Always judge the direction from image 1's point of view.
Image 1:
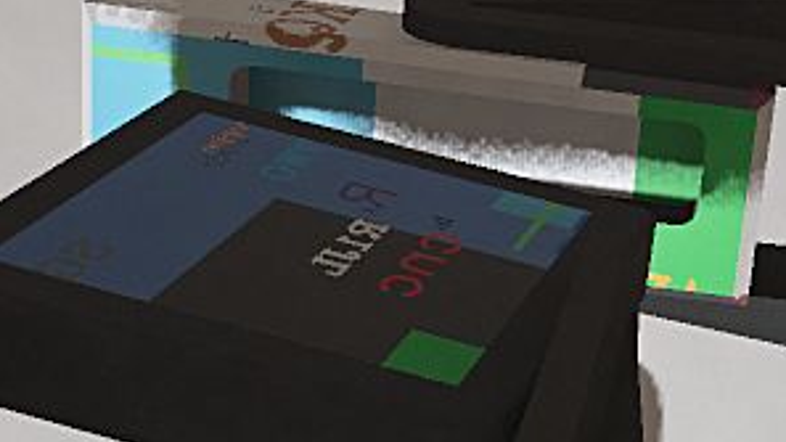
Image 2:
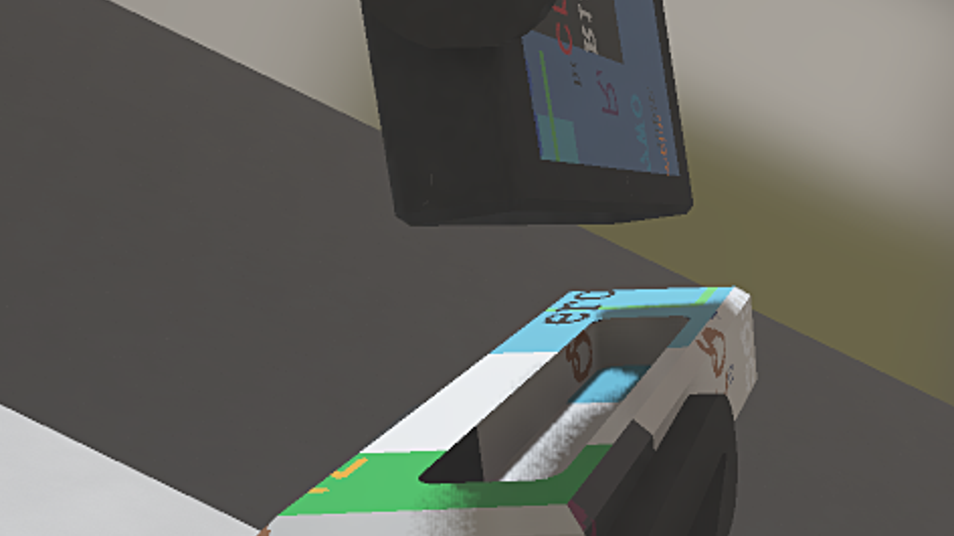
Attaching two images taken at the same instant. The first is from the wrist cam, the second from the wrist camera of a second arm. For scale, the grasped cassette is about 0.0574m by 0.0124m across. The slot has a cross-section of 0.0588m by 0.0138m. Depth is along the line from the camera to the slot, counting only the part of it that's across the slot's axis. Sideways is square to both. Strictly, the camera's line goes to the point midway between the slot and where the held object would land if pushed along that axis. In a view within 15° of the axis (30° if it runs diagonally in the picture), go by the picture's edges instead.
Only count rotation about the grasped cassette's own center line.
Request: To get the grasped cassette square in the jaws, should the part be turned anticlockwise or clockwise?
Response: anticlockwise
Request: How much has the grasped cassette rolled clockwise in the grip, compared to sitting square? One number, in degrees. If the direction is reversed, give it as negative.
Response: 9
